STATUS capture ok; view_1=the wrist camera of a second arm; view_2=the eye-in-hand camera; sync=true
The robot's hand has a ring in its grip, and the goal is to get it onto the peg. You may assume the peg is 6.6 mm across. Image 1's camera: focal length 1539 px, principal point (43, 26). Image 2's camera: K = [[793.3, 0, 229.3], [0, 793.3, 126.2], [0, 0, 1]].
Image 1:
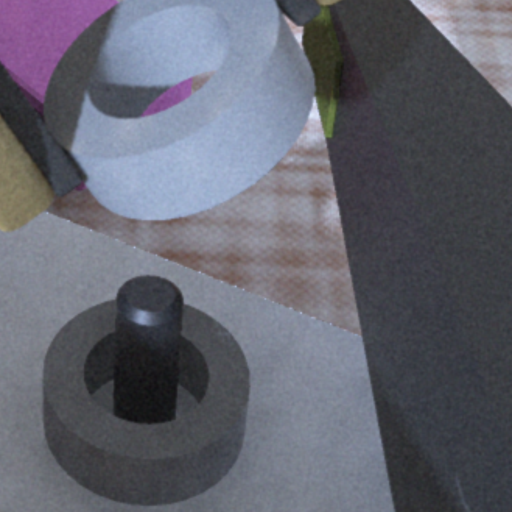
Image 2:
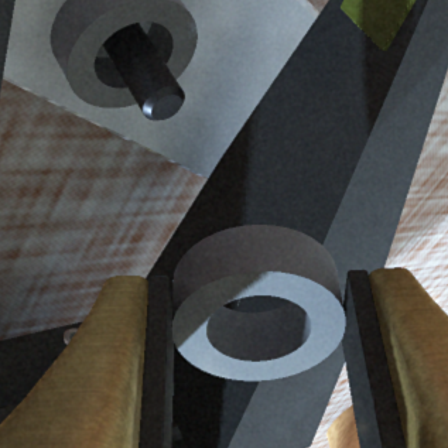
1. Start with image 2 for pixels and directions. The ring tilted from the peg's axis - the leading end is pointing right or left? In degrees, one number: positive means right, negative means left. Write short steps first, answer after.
Leading end at (255, 281)
10 mm back along its center line: (260, 345)
If it were straight, that would be at (294, 346)
The difference has a component of 28.9 px left
At about 8.35 px/mm, that's 28.9 / 8.35 = 3.5 mm
Its rear end leans asin(3.5 / 10) = 20° that way, so its leading end points right
Answer: 20
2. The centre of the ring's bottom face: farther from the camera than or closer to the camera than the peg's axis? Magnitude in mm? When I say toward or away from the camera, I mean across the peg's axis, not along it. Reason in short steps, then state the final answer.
Image 2: leading end at (255, 281), peg at (166, 107)
Image 1: leading end at (197, 124), peg at (150, 293)
Let g be the gap along the axis, d the offset away from image 2's camera, and s the offset to the right in image 2
s ≈ -2.0 mm
In image 2 it looks 24.9 mm out along the axis: 0.78 g + 0.62 d + 0.01 s = 24.9
In image 1 it looks 14.1 mm out along the axis: 0.69 g - 0.5 d + 0.53 s = 14.1
Solving: g = 26.7 mm, d = 6.6 mm
Answer: Farther, 6.6 mm
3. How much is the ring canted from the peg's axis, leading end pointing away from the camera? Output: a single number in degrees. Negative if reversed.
20
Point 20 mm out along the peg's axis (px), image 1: (158, 137)
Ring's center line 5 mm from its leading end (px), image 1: (171, 83)
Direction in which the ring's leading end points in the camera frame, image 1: [0.47, 0.71, 0.52]
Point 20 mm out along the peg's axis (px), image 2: (231, 212)
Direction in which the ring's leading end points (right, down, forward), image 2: [-0.03, -0.62, 0.78]
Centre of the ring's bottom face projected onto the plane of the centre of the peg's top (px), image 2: (168, 138)
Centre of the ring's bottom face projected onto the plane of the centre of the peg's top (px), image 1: (182, 341)
